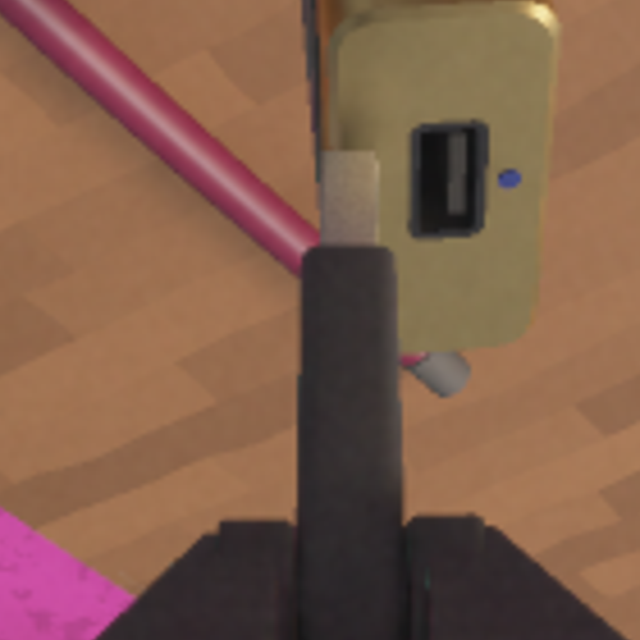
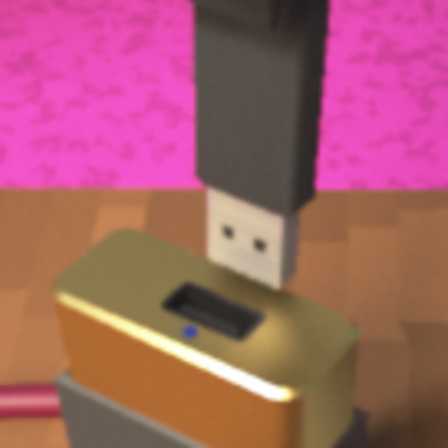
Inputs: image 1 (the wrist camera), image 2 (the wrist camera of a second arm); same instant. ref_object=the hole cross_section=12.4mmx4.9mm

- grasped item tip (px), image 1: (348, 200)
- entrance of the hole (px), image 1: (447, 181)
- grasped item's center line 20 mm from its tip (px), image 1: (350, 387)
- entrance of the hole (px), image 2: (213, 311)
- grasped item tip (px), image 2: (251, 267)
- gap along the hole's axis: 2.1 mm
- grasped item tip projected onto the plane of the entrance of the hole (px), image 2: (252, 279)
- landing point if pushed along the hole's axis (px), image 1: (346, 183)
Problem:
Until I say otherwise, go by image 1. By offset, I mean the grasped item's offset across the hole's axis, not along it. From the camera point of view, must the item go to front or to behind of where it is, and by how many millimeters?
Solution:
To behind, 1.5 mm
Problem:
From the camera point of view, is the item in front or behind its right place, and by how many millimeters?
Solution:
In front, 1.5 mm
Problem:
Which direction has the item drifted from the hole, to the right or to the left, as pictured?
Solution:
It has drifted to the left.
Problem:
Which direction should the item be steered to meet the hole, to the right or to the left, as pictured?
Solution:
It should be steered to the right.
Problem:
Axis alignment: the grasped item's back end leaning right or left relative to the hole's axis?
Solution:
left
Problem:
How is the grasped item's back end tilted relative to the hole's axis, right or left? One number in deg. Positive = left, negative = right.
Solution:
4
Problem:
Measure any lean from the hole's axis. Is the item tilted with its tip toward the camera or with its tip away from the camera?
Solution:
It's tilted 2° with its tip away from the camera.
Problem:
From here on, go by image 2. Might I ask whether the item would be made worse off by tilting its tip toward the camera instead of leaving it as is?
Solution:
Yes
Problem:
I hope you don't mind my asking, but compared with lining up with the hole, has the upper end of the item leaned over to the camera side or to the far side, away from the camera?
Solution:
Far side
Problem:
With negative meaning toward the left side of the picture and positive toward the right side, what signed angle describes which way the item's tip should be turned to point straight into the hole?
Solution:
+4°
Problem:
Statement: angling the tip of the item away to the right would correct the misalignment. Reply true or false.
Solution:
true
